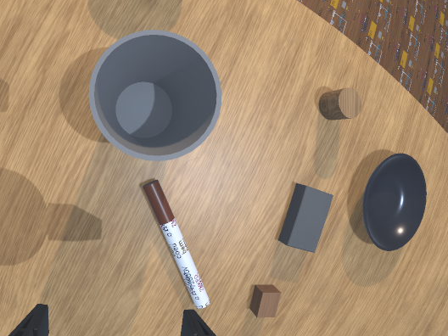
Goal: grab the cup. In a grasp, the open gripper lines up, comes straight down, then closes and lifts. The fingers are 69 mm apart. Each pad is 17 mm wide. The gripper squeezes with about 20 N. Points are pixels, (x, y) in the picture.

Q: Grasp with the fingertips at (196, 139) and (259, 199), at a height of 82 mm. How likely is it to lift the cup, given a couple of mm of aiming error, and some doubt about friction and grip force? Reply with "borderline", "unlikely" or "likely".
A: unlikely
